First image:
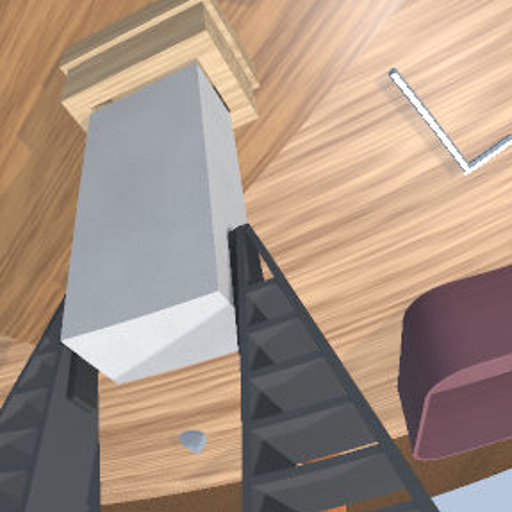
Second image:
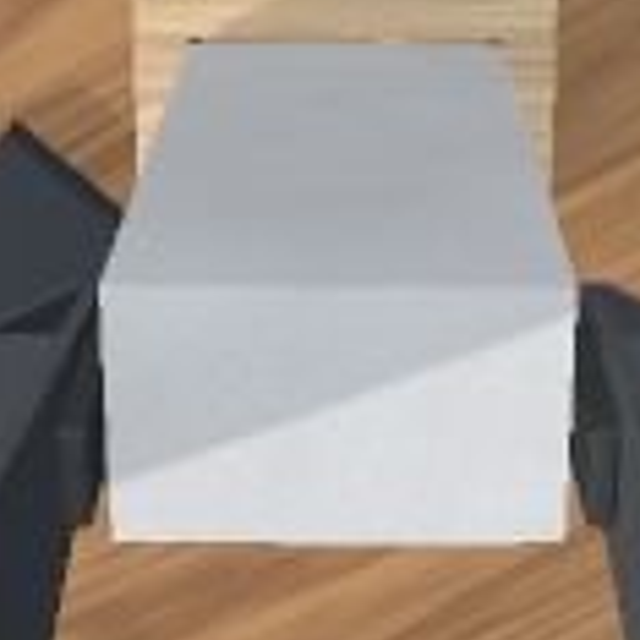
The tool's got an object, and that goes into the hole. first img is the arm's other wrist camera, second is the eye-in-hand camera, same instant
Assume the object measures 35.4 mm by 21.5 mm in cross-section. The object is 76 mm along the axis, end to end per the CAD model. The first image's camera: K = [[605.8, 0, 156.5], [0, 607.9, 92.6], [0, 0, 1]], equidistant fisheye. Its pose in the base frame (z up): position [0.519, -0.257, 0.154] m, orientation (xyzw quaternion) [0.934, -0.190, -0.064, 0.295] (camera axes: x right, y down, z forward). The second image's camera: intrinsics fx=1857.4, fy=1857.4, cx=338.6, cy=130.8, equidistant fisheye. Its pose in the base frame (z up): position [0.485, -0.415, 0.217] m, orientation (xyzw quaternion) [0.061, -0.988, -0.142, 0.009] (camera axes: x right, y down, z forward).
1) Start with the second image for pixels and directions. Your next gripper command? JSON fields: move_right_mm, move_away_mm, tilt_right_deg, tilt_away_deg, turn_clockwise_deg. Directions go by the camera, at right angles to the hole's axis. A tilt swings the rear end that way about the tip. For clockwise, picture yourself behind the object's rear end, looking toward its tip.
{"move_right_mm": 0.0, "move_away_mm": 0.0, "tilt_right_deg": 1, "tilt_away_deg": 0, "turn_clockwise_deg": 0}
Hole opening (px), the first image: (160, 109)
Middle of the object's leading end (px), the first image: (160, 114)
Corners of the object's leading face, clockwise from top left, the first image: (90, 113), (196, 62), (230, 115), (128, 161)
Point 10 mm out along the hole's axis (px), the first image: (160, 131)
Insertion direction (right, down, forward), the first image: [0.01, -0.58, 0.82]
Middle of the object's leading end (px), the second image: (344, 136)
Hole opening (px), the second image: (344, 130)
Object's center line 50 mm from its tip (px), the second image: (340, 294)
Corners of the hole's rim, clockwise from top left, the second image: (188, 38), (500, 38), (496, 219), (192, 219)
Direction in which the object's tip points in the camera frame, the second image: [0.01, -0.28, 0.96]
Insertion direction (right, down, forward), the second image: [0.00, -0.28, 0.96]
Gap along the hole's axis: 2.4 mm
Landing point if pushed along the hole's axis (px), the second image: (344, 130)
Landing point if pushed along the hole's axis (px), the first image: (160, 109)
